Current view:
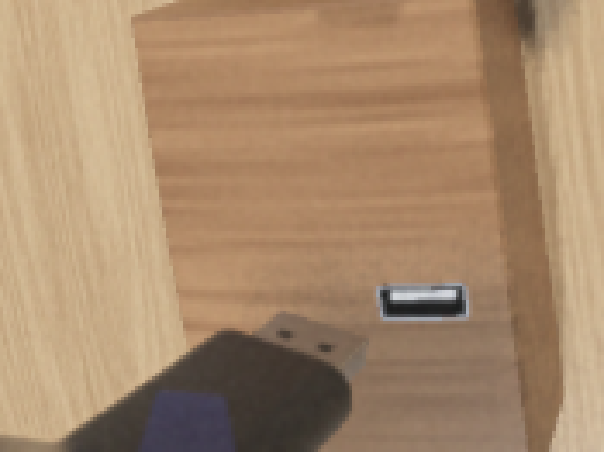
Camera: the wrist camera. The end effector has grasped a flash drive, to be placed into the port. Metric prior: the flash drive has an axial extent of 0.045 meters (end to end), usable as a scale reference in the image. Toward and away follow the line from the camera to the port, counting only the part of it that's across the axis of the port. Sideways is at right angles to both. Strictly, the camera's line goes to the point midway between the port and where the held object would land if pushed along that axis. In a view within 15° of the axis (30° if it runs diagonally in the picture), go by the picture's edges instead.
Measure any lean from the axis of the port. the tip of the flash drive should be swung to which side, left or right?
left
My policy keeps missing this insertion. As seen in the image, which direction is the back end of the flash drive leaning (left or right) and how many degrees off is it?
Left, 6 degrees
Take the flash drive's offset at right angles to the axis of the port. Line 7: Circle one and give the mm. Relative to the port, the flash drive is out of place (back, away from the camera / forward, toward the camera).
Forward, toward the camera, 3 mm
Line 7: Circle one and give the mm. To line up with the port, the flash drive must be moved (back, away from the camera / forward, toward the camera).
Back, away from the camera, 3 mm
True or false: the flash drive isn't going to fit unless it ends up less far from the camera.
False
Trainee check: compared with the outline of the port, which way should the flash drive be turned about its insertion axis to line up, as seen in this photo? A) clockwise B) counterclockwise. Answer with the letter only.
B
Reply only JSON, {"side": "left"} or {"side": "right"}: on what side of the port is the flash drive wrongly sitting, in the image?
{"side": "left"}
